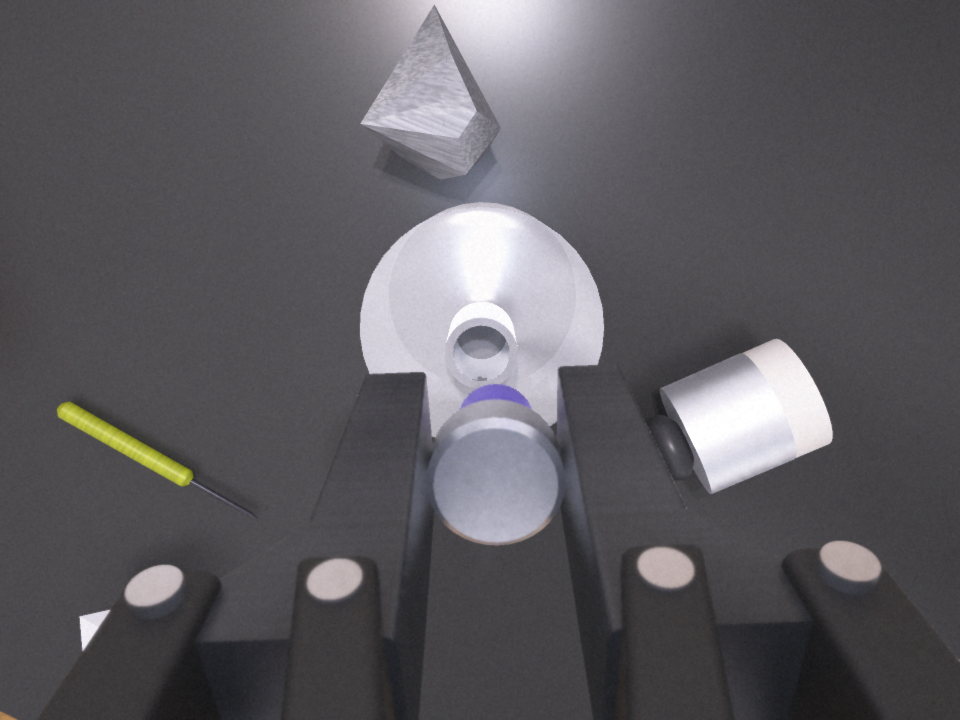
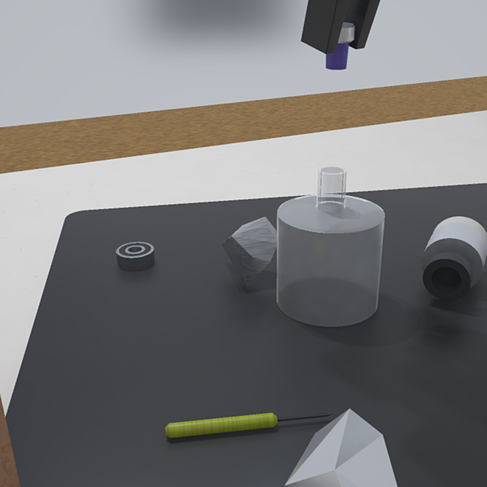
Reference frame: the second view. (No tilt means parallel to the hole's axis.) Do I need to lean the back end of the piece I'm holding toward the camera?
No.
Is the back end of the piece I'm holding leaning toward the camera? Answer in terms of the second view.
Yes.
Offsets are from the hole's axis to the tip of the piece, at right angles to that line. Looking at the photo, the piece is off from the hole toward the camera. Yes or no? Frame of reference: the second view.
No
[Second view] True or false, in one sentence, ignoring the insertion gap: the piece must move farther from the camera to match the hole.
False, it must not move farther from the camera.
